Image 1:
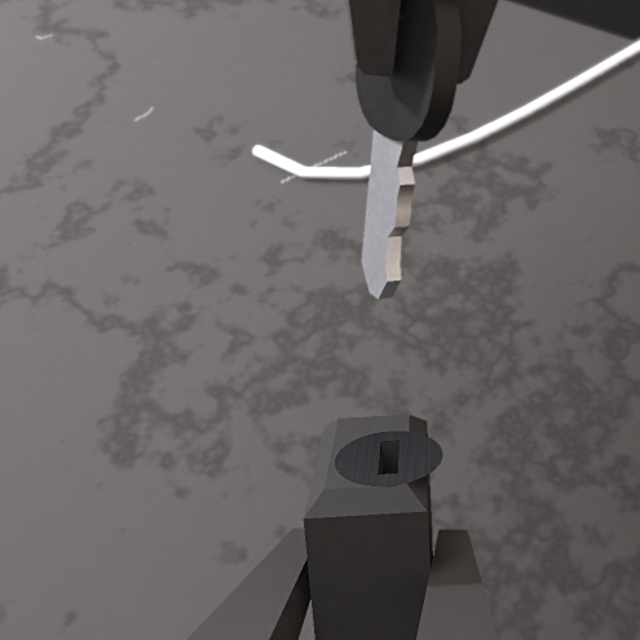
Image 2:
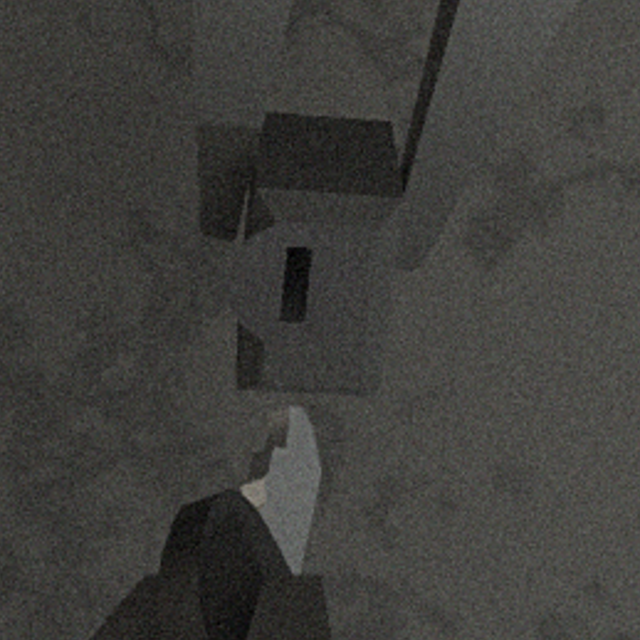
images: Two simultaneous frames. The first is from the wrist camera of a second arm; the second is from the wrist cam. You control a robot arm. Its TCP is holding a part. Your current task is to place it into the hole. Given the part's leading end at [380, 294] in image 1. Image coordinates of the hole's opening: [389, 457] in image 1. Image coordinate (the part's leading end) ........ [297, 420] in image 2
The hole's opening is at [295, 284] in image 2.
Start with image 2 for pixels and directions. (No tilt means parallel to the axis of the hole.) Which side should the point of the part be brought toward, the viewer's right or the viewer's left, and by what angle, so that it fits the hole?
The viewer's left, 8°

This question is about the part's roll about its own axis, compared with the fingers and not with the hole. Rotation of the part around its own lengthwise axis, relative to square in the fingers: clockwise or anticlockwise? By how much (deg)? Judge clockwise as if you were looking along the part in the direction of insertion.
Anticlockwise, 22°

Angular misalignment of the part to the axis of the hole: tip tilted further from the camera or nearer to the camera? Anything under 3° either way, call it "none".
Further

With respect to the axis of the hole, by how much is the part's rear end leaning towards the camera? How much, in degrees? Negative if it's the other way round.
4

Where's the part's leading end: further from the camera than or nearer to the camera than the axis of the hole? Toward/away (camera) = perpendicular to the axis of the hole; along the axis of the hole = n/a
Further

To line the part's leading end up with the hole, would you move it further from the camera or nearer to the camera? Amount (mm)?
Nearer, 1.3 mm

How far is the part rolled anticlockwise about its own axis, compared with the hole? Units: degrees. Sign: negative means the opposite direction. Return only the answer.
30

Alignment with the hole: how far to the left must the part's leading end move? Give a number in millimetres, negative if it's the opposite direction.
-0.3

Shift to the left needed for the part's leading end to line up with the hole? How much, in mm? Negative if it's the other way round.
-0.3
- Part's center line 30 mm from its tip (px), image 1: [405, 48]
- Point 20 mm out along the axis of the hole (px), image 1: [379, 311]
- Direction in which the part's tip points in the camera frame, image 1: [-0.13, 0.94, 0.32]
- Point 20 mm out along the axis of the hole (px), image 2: [299, 397]
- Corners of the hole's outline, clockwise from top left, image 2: [287, 246], [312, 247], [304, 322], [279, 321]
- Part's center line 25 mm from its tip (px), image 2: [252, 597]
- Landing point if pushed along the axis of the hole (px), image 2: [293, 296]
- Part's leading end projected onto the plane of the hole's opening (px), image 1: [390, 451]
